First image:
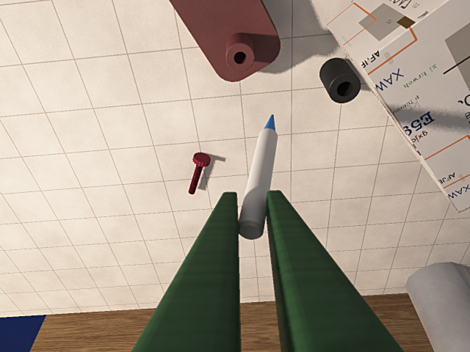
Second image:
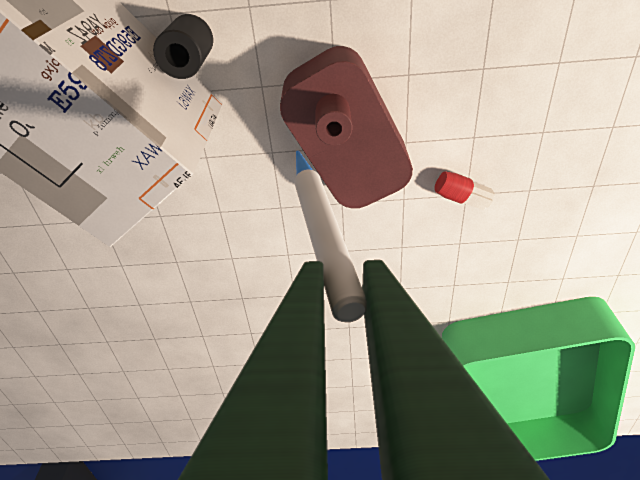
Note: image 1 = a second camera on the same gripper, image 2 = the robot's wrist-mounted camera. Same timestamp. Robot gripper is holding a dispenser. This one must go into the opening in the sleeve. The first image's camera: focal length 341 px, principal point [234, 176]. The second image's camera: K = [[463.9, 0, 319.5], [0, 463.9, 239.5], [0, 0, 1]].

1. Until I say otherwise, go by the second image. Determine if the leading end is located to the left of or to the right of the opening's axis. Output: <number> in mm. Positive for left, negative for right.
14.1
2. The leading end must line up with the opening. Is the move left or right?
Right
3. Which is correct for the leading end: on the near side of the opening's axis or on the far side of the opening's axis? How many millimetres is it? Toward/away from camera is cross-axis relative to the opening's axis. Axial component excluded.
12.2 mm to the near side
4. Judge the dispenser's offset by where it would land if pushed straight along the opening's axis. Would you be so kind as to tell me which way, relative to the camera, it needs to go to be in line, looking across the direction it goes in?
Away from the camera
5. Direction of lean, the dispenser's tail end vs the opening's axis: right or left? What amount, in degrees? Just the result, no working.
11 deg right
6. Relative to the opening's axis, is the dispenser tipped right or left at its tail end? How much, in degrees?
11 deg right
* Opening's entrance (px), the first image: [240, 57]
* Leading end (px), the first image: [272, 115]
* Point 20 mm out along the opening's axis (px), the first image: [241, 71]
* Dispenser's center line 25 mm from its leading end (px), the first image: [267, 143]
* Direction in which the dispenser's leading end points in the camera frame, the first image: [0.18, -0.60, 0.78]
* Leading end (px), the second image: [297, 152]
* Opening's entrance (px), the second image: [334, 129]
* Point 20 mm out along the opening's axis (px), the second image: [335, 150]
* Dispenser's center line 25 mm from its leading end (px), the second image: [310, 190]
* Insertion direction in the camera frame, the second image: [-0.01, -0.61, 0.79]
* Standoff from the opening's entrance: 45.3 mm
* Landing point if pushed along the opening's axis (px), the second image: [300, 102]
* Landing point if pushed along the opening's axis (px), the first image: [264, 78]
